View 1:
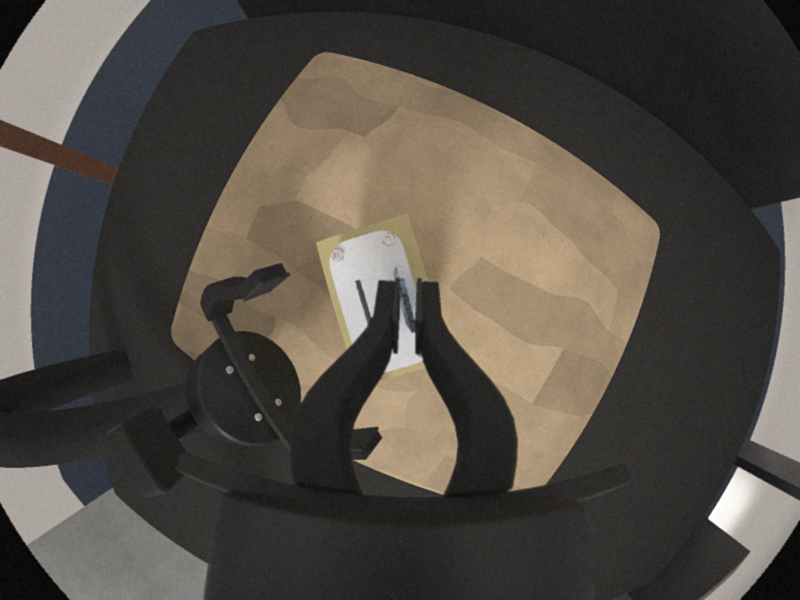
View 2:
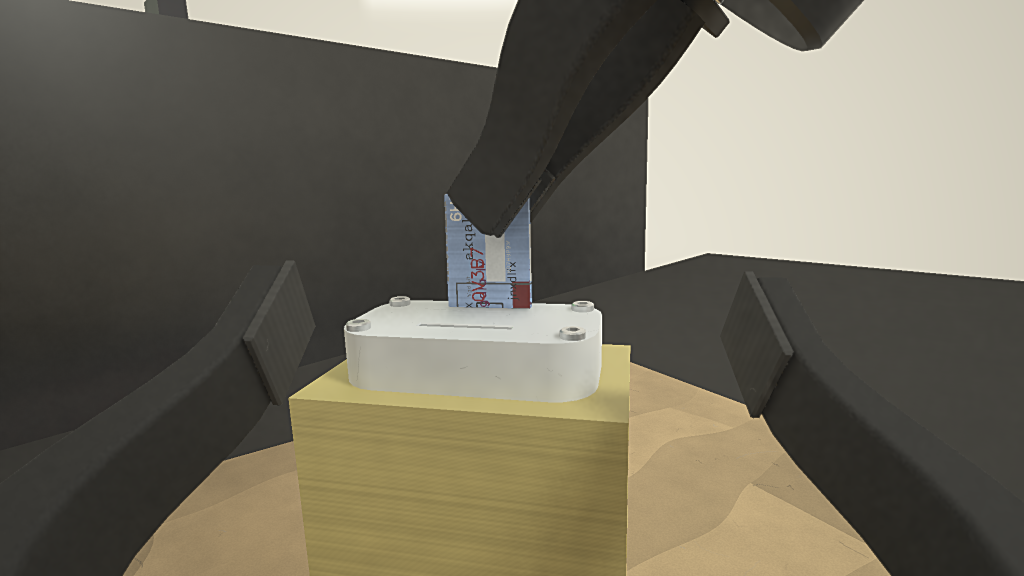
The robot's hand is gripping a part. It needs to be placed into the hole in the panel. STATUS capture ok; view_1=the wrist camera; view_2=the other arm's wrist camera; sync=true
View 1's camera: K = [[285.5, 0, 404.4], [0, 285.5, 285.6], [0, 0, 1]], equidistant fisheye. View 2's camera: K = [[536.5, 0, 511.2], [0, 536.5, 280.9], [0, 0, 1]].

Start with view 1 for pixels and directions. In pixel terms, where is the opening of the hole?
[364, 305]
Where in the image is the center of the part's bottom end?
[401, 298]
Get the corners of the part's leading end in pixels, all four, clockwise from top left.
[393, 273], [397, 272], [410, 323], [405, 324]
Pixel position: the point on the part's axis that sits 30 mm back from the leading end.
[405, 299]
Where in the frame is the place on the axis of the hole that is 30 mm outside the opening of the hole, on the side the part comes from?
[352, 310]
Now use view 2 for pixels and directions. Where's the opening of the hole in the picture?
[464, 325]
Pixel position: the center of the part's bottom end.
[489, 307]
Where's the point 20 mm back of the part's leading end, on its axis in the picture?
[487, 236]
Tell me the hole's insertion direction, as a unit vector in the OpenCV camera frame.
[0.03, 0.98, 0.20]
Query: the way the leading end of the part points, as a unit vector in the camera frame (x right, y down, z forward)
[0.02, 0.99, 0.12]
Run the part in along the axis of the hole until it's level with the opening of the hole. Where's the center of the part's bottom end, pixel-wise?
[489, 308]
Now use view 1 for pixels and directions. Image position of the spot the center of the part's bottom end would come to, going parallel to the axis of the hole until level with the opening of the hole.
[401, 298]
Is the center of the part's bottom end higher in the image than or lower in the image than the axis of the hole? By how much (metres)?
Higher, 0.0030 m
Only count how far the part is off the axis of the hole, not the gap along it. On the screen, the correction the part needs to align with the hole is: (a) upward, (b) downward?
(b) downward
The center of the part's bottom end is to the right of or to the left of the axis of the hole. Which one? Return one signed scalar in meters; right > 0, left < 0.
0.0172
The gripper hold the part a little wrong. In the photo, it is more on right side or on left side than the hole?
Right side
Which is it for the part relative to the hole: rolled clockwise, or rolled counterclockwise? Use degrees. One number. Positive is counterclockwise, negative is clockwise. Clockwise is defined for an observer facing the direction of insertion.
-2
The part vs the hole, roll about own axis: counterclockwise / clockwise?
Clockwise
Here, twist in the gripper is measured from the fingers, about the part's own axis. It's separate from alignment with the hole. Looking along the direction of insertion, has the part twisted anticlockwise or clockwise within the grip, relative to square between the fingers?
anticlockwise
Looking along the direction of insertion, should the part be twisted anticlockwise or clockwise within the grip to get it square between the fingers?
clockwise
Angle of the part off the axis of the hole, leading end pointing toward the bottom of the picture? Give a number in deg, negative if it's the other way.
2
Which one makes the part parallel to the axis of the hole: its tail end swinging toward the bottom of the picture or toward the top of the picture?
Down
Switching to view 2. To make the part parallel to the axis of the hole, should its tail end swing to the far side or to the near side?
Near side
